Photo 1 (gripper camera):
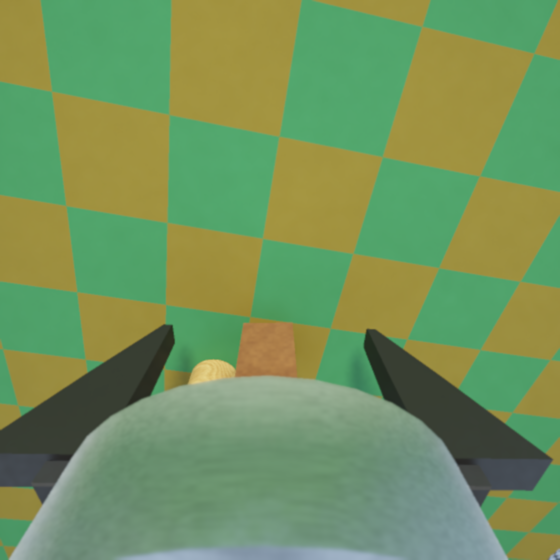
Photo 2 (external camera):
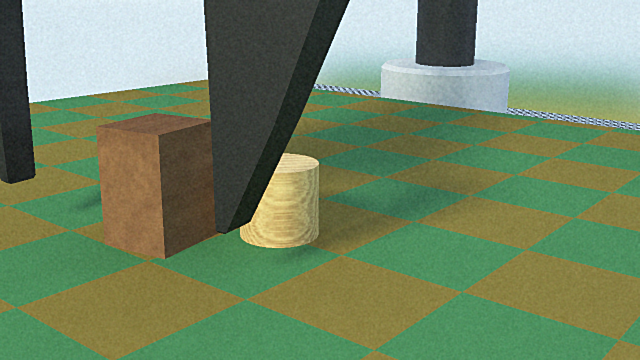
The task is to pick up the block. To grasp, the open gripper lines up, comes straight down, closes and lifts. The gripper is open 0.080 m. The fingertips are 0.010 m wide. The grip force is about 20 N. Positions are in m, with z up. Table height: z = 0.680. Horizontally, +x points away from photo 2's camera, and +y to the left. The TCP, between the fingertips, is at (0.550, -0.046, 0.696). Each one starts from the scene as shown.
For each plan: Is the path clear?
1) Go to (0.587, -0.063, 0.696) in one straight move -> No
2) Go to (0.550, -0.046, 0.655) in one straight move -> No
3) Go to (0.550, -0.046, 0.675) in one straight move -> No
